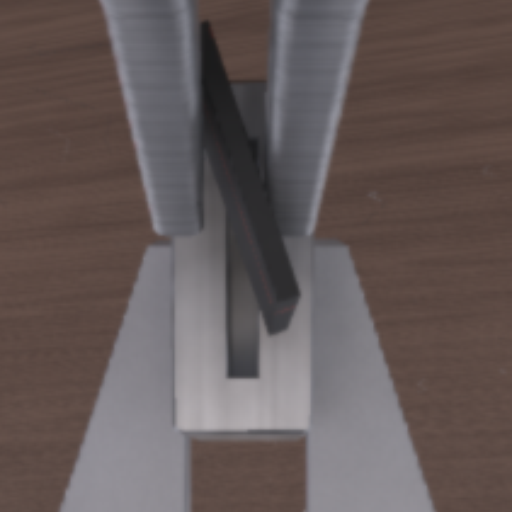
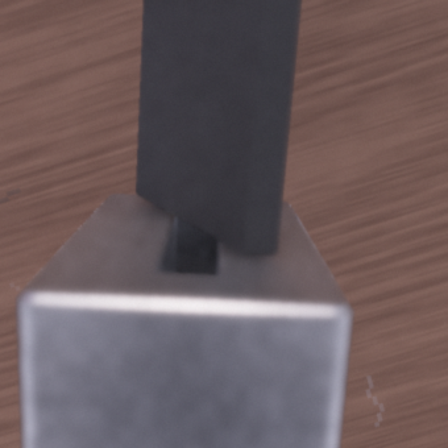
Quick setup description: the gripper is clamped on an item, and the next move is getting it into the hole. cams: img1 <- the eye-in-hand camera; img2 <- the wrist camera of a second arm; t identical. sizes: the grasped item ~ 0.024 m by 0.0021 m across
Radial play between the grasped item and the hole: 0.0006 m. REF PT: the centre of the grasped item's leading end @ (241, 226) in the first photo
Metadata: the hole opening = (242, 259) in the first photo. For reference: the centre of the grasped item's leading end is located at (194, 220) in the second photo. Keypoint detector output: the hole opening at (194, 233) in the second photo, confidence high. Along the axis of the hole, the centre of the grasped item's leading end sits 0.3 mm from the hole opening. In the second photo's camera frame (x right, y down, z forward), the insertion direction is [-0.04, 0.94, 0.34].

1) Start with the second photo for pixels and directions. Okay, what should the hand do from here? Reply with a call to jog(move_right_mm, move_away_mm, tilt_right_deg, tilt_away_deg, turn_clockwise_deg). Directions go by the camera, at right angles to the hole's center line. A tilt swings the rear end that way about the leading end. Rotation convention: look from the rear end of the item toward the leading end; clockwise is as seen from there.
jog(0.0, -3.4, -2, 0, 19)
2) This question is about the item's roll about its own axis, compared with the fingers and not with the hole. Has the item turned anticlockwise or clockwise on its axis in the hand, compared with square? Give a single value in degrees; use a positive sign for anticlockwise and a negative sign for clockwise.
19
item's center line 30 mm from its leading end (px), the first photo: (243, 167)
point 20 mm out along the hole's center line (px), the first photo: (238, 227)
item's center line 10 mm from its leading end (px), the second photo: (204, 64)
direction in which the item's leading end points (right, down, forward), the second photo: [-0.07, 0.94, 0.34]
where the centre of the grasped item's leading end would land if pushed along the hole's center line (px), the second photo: (194, 224)
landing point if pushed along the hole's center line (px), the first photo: (241, 226)
